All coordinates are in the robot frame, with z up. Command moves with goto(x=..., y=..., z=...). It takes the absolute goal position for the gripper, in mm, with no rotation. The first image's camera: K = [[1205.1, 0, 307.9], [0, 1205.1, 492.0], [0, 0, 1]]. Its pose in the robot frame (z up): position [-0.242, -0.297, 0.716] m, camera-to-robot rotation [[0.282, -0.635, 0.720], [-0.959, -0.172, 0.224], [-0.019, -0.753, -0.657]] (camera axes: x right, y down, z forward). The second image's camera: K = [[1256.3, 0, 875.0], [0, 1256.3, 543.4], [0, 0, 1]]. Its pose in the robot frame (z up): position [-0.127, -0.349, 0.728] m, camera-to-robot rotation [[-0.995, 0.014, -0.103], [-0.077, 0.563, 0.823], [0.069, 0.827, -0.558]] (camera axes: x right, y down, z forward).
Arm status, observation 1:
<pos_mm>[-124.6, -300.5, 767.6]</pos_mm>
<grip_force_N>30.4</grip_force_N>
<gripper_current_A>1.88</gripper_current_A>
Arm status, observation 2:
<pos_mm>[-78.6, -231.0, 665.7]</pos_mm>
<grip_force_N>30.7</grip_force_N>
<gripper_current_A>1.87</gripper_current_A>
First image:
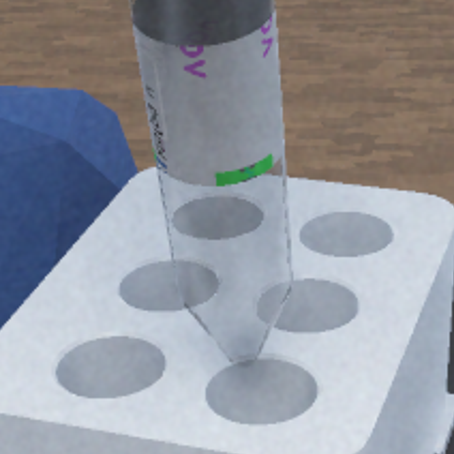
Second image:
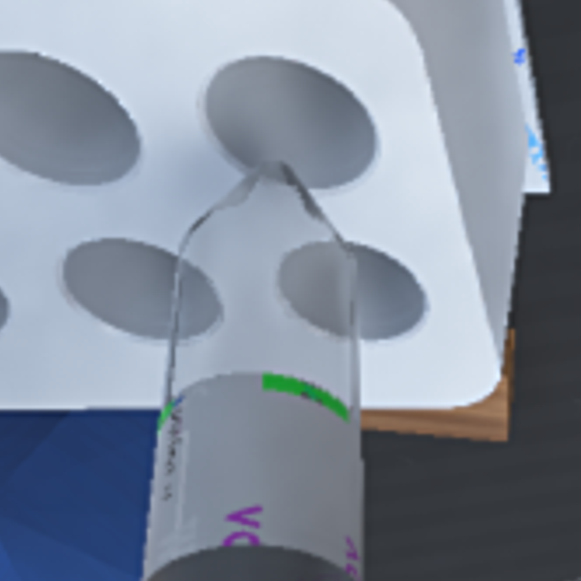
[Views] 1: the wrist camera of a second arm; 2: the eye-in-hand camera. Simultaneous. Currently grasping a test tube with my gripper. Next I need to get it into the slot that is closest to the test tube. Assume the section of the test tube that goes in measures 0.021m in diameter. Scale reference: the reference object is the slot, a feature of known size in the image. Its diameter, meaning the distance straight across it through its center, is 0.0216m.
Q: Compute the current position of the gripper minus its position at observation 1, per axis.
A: [46.0, 69.5, -101.9]

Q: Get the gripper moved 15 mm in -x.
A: goto(x=-93.6, y=-231.0, z=665.7)

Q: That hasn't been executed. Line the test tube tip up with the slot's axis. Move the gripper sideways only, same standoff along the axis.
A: goto(x=-81.1, y=-235.2, z=665.7)
